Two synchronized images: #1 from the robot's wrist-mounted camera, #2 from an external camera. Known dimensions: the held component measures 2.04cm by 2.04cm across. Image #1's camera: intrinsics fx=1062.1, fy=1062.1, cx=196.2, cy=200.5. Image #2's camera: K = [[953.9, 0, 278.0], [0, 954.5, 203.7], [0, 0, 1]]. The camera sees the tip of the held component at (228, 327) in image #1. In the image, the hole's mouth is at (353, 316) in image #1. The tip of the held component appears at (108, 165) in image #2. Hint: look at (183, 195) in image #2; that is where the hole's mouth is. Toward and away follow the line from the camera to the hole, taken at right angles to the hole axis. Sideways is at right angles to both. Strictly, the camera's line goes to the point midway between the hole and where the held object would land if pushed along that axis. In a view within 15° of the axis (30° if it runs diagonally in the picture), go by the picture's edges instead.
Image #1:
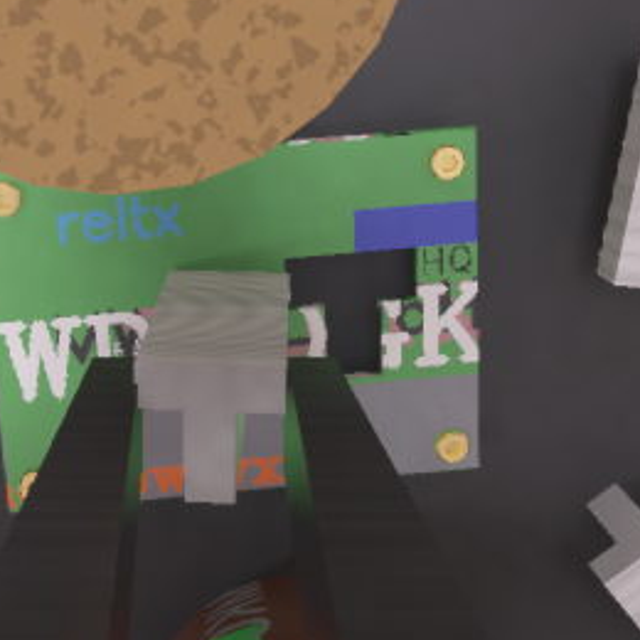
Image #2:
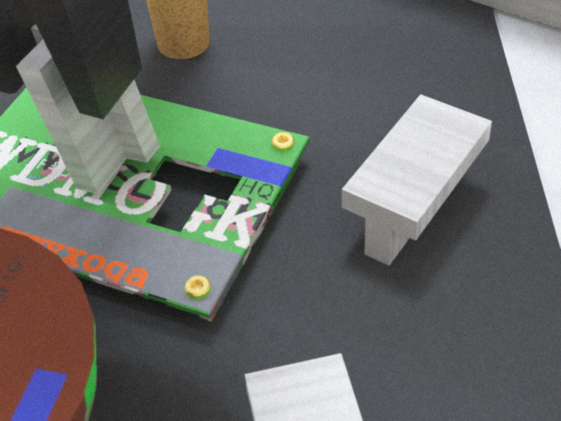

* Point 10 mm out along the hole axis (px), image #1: (365, 335)
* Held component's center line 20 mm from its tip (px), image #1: (220, 375)
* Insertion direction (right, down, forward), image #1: [-0.06, -0.22, 0.97]
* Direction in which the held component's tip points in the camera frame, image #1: [0.09, -0.25, 0.96]
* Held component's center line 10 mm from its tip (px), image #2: (96, 136)
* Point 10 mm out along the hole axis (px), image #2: (178, 168)
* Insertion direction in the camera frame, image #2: [0.05, 0.68, 0.73]
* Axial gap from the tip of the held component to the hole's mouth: 3 mm
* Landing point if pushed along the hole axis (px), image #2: (110, 172)
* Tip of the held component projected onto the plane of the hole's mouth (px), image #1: (227, 322)

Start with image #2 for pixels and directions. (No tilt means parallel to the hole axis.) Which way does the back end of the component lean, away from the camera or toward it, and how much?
Away from the camera, 5 degrees.

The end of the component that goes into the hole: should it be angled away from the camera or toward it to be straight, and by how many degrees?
Away from the camera, 5°

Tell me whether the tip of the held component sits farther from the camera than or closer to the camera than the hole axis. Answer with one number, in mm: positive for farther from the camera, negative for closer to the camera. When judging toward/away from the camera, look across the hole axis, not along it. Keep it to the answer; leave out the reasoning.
14

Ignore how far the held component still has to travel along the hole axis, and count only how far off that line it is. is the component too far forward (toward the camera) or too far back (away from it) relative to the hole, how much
too far back, 14 mm

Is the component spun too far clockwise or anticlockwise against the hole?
clockwise

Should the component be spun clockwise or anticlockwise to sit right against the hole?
anticlockwise

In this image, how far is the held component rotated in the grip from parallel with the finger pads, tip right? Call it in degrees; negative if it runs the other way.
5

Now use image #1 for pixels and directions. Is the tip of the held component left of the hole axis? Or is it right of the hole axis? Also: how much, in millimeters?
21 mm left
